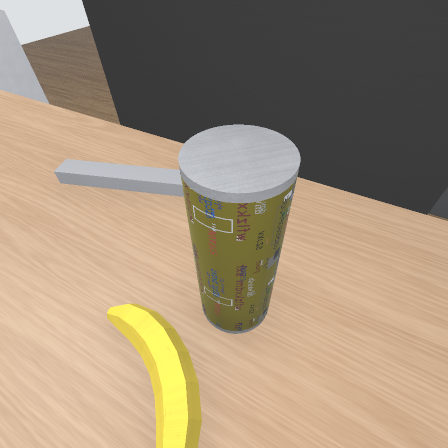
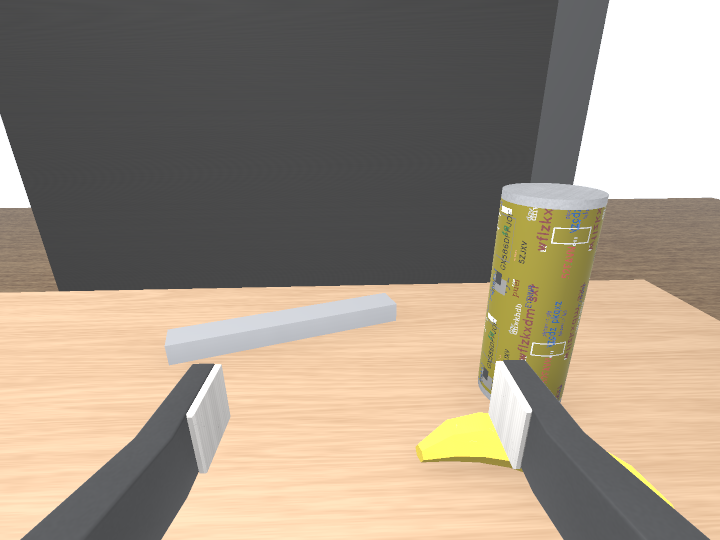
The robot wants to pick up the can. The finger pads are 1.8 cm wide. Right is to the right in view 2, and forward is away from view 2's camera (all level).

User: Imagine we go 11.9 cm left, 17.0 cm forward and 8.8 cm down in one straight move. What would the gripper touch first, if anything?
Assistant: The table
